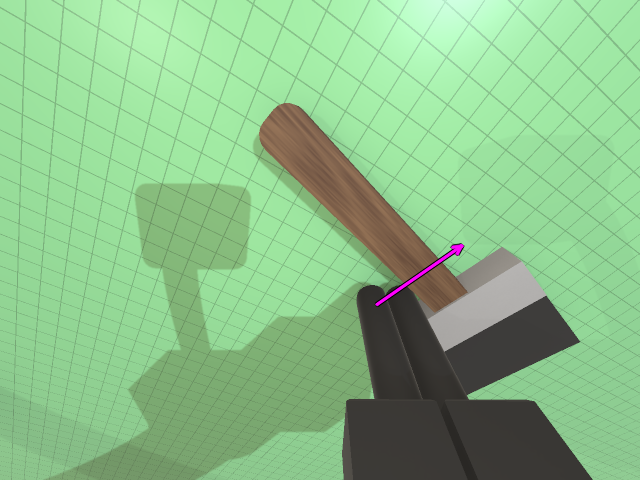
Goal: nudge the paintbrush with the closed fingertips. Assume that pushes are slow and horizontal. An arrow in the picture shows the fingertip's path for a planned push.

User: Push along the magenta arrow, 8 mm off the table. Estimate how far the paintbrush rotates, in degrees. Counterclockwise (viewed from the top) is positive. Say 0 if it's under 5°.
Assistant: -29
